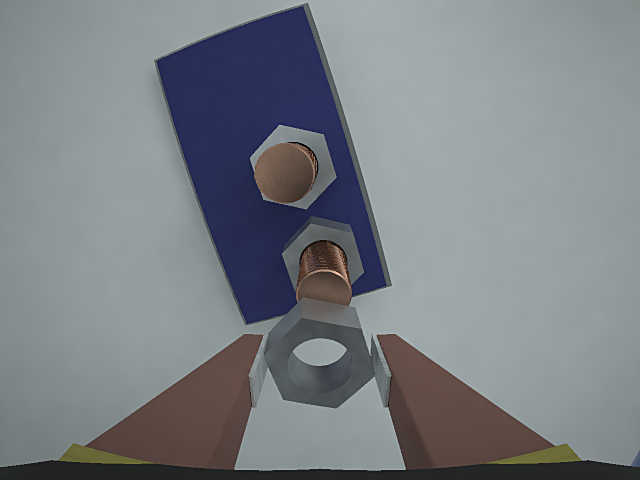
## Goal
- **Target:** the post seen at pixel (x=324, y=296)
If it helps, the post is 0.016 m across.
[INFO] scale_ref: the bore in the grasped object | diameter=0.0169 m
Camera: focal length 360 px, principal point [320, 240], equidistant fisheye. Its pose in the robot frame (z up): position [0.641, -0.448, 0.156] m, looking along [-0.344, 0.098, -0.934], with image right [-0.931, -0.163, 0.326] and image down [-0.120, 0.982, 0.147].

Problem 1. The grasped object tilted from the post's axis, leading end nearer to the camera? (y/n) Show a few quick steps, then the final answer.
If it were straight, the grasped object would be seen about 31° from end-on
It's seen about 29° from end-on
Its back end leans 31 - 29 = 2° nearer to the camera, so its leading end points further from the camera
Final answer: No
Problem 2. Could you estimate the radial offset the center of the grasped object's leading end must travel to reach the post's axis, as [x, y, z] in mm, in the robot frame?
[1.7, -14.0, 1.8]
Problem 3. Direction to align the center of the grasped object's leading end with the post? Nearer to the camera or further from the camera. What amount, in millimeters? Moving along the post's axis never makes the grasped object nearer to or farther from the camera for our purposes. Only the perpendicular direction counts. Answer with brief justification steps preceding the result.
Leading end at [319, 341], post at [324, 296]
Gap along the axis ≈ 0.7 mm
Pushed straight on, it lands at [319, 340]
Its miss has a component of 44.3 px further from the camera
Scale that way ≈ 3.12 px/mm
Offset = 44.3 / 3.12 = 14.2 mm
Final answer: Nearer, 14.2 mm
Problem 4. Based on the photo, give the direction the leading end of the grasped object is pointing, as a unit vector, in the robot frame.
[-0.29, -0.12, -0.95]
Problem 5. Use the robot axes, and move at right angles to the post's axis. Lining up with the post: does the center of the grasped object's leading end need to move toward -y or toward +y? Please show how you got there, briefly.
Move to the right ≈ 1.4 mm, along [-0.93, -0.17, 0.33]
Move further from the camera ≈ -14.2 mm, along [-0.21, 0.97, -0.10]
y: 1.4 × -0.17 + -14.2 × 0.97 = -14.0 mm
Final answer: -y
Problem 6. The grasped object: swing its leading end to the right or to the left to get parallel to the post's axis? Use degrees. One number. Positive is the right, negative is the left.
1
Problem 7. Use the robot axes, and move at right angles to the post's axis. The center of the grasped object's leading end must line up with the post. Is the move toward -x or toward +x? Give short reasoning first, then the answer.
Move to the right ≈ 1.4 mm, along [-0.93, -0.17, 0.33]
Move further from the camera ≈ -14.2 mm, along [-0.21, 0.97, -0.10]
x: 1.4 × -0.93 + -14.2 × -0.21 = 1.7 mm
Final answer: +x
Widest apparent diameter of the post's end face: 52 px
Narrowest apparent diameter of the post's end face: 48 px
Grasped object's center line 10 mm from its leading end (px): [320, 359]
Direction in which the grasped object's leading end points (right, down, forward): [-0.02, -0.22, 0.97]
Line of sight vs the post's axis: 24 degrees
